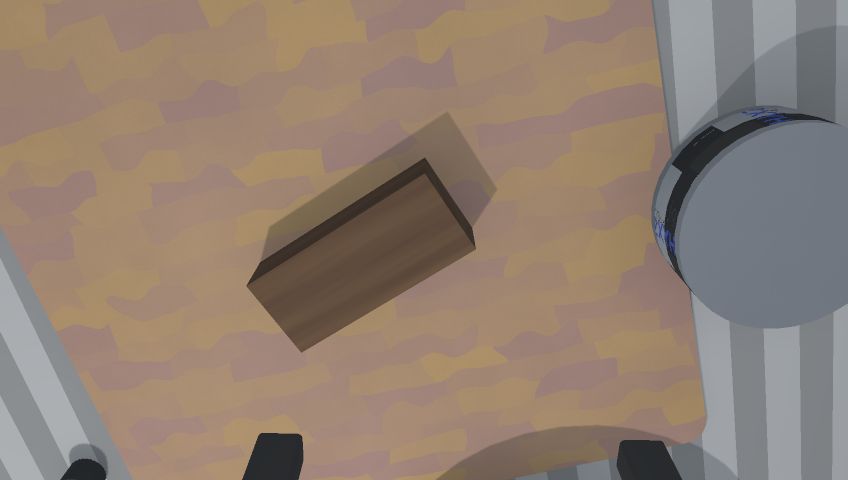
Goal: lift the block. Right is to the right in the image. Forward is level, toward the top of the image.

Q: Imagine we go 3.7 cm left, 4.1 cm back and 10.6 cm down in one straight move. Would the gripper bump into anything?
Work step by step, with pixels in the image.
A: Path of the gripper's tip: (460, 450) to (353, 359)
Height above the table: 15.0 cm to 4.4 cm
Nothing is in the way.
Answer: No.
